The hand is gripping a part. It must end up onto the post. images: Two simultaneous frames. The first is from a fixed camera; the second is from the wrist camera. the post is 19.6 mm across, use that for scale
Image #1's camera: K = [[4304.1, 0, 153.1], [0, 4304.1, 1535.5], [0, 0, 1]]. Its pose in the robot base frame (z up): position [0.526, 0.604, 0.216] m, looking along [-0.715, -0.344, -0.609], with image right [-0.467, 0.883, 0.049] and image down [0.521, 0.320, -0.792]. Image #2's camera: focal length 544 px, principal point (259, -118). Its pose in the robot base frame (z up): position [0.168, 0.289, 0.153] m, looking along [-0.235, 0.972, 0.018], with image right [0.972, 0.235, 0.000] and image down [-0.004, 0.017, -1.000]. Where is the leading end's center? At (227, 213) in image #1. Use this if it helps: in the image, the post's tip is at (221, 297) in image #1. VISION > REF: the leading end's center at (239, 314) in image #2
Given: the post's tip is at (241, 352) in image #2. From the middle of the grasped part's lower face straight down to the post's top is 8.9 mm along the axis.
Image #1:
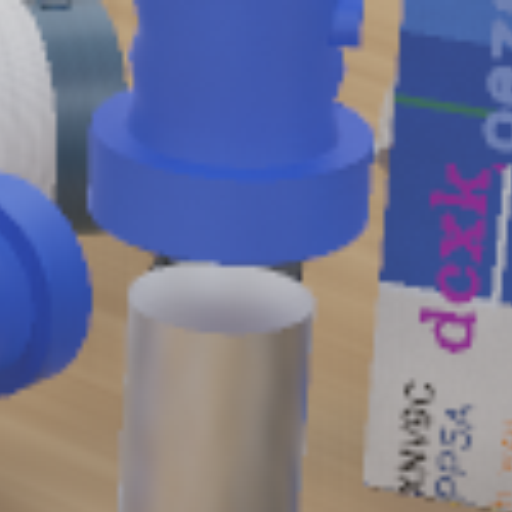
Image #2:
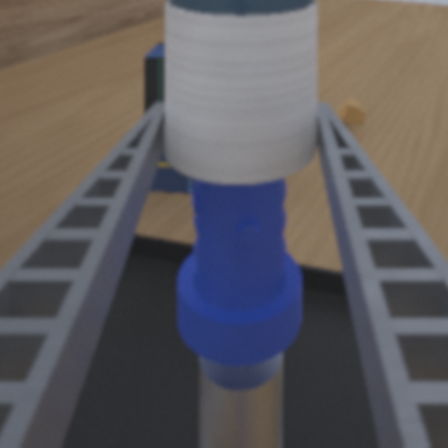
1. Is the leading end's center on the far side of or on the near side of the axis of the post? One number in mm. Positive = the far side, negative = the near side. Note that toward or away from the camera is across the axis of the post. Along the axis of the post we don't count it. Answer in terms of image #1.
0.3
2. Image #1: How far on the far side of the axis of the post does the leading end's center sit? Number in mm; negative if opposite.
0.3
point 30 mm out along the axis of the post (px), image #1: (238, 8)
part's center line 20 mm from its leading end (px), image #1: (239, 19)
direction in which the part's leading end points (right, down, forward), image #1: [-0.05, 0.79, 0.61]
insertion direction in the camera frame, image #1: [-0.05, 0.79, 0.61]
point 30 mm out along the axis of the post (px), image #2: (241, 223)
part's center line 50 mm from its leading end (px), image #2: (241, 100)
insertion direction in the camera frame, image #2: [0.00, 1.00, -0.02]
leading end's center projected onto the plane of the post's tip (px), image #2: (239, 352)
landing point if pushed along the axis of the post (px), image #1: (222, 296)
